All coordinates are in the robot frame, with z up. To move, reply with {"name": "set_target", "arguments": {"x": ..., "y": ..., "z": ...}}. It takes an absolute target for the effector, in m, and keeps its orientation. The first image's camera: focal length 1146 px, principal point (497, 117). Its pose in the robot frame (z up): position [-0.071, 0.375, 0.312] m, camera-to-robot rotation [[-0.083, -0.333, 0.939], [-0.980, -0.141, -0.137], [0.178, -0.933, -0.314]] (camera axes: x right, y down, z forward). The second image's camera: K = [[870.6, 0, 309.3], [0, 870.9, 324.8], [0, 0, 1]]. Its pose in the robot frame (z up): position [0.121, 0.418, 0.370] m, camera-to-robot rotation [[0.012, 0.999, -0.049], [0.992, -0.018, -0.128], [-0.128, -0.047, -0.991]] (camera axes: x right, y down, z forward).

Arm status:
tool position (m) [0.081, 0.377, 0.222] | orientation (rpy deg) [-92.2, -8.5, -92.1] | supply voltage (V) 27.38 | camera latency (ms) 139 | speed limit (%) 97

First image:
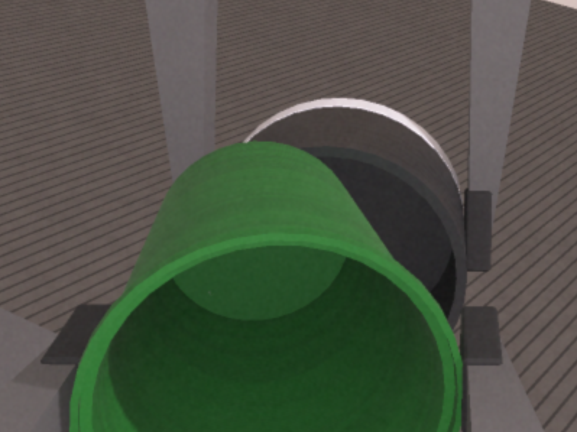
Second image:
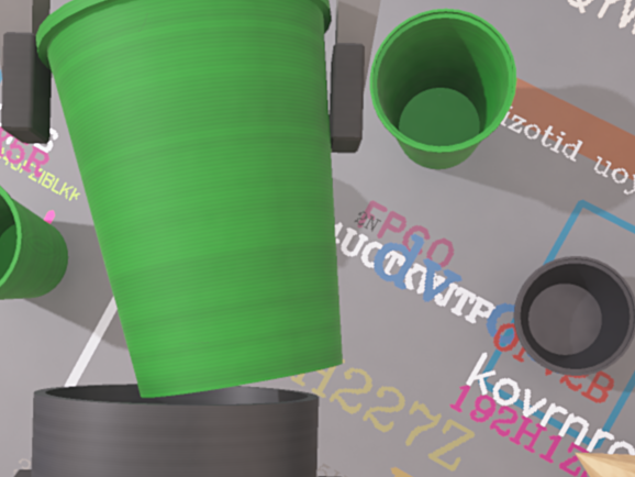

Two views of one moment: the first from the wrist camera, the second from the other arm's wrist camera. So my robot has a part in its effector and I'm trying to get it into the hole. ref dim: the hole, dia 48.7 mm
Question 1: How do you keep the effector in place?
{"name": "set_target", "arguments": {"x": 0.081, "y": 0.377, "z": 0.222}}
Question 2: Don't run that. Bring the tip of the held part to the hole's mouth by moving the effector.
{"name": "set_target", "arguments": {"x": 0.084, "y": 0.363, "z": 0.214}}
